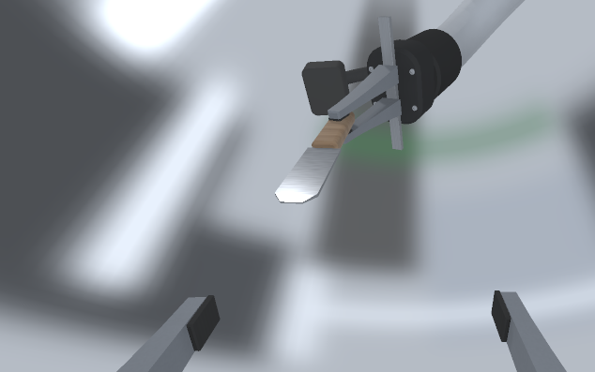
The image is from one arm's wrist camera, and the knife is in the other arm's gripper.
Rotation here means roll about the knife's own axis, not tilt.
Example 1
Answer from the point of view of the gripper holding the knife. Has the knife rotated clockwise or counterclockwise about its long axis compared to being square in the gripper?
Counterclockwise
